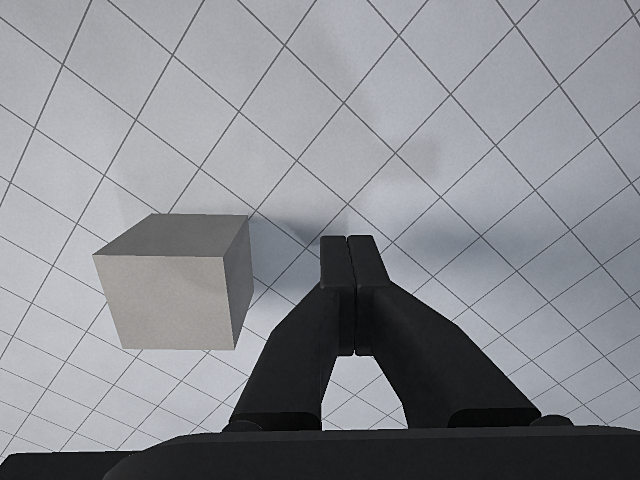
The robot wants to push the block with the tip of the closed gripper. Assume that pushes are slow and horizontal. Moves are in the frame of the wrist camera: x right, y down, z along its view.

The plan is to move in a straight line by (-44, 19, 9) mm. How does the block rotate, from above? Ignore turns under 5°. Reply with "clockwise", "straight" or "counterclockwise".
clockwise
